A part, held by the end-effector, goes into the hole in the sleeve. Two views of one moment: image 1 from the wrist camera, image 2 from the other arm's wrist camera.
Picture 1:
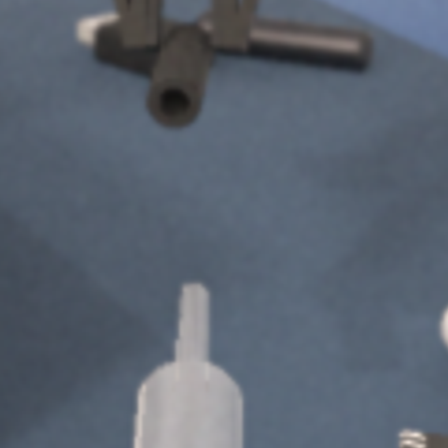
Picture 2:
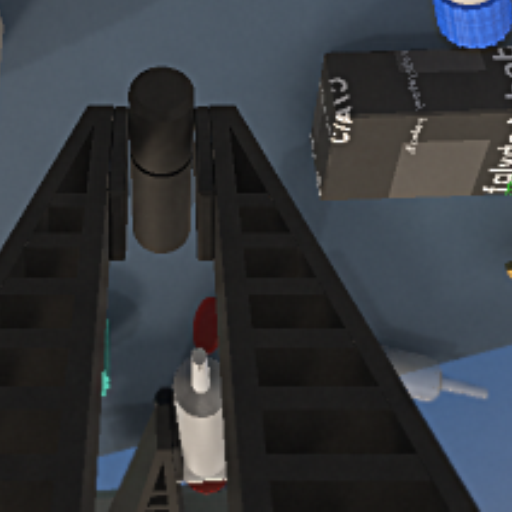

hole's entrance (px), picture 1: (173,102)
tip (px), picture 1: (194,293)
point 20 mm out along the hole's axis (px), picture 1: (163,139)
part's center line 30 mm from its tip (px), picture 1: (189,430)
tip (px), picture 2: (199,356)
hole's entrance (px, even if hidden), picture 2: (161,227)
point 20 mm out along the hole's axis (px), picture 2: (161,286)
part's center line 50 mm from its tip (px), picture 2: (202,412)
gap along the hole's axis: 64.3 mm
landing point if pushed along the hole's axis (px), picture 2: (207,186)
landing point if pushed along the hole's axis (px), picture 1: (220,144)
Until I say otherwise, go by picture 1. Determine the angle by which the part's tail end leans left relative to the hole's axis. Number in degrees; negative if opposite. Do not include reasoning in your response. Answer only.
-5
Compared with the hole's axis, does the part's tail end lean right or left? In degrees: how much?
right, 5°
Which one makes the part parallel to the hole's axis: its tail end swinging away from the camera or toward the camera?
toward
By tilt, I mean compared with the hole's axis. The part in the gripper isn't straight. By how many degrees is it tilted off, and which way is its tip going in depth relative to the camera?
9°, tip toward the camera
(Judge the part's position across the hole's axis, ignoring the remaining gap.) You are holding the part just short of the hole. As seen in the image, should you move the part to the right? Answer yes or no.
No
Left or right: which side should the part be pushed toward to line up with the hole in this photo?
left
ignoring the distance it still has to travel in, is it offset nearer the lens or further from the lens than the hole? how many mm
further from the lens, 5.5 mm
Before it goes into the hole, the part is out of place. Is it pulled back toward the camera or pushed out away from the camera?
Pushed out
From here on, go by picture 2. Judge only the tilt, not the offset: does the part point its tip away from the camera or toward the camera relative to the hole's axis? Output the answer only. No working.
toward
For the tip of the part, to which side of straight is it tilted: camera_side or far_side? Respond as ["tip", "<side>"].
["tip", "camera_side"]
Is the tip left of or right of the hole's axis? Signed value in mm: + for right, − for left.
7.6
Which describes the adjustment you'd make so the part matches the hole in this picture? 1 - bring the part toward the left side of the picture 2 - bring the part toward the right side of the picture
1
